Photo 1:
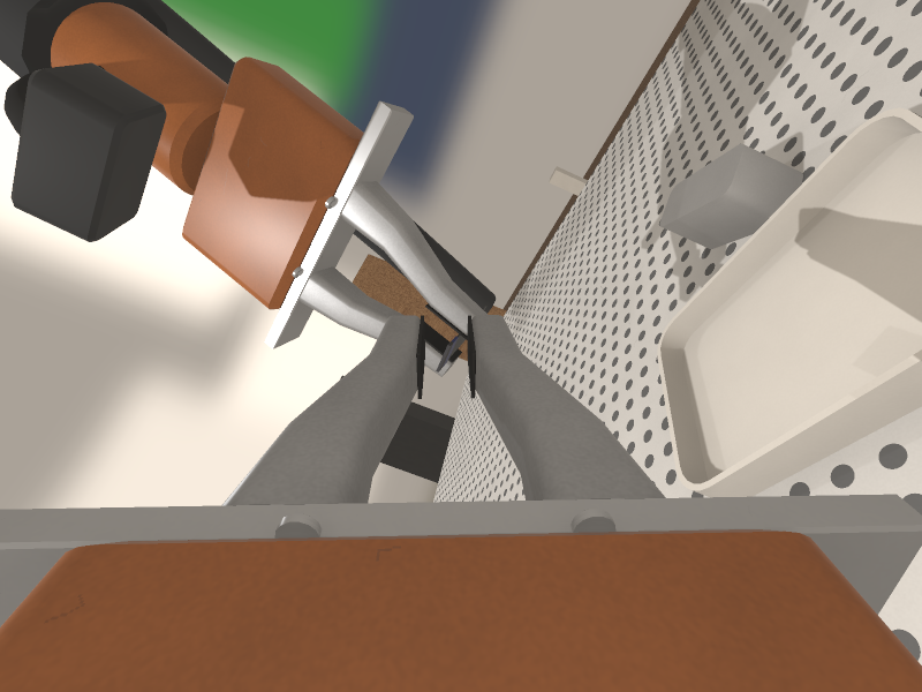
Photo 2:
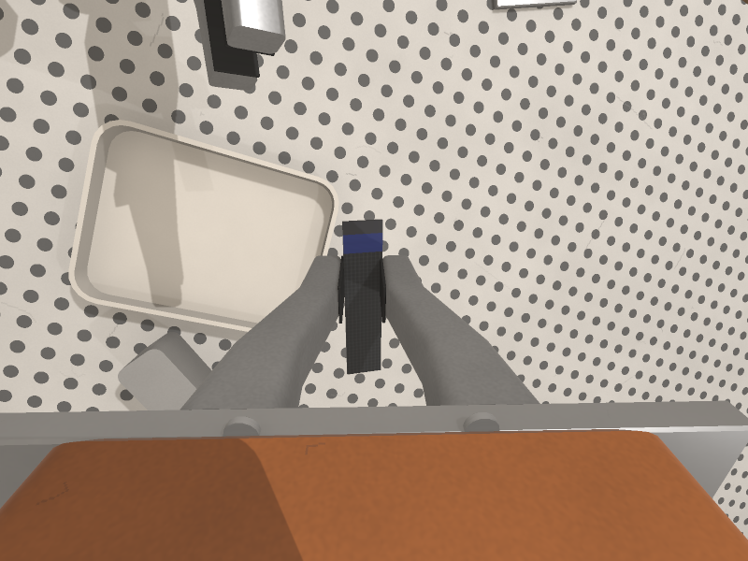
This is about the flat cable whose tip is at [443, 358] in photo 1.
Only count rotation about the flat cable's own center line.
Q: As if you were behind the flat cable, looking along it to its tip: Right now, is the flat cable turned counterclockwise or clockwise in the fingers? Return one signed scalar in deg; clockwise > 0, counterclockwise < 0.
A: 11
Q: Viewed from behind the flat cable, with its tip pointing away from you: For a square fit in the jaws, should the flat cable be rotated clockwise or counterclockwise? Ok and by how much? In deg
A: 11 deg counterclockwise
